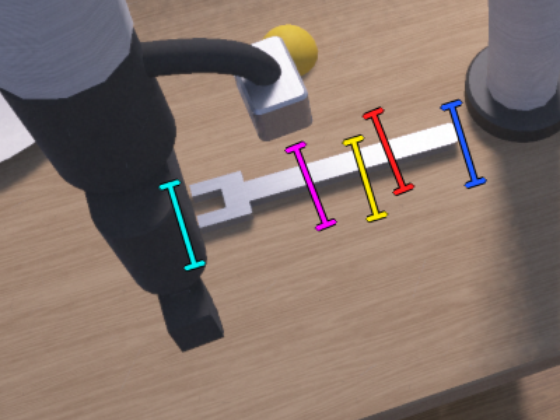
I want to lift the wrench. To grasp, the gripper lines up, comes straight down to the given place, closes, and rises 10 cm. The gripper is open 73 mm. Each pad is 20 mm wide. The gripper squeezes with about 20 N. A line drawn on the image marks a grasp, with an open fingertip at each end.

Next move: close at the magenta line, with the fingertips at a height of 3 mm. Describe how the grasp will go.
It's held firmly, and lifts cleanly.
